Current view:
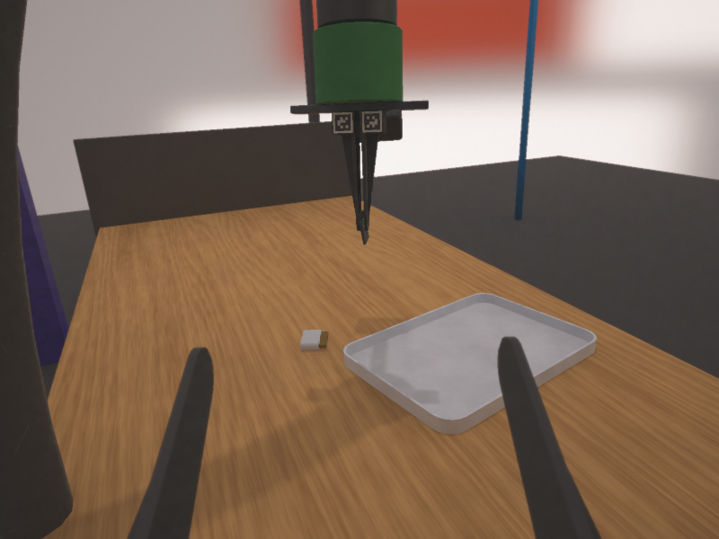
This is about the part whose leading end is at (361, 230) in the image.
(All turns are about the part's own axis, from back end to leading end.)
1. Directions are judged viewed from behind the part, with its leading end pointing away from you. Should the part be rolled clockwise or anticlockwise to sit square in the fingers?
Anticlockwise

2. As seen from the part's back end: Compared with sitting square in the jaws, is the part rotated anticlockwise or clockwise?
Clockwise

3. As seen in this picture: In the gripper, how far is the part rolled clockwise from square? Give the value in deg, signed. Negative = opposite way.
-10

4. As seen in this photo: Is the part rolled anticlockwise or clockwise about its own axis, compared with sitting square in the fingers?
Anticlockwise
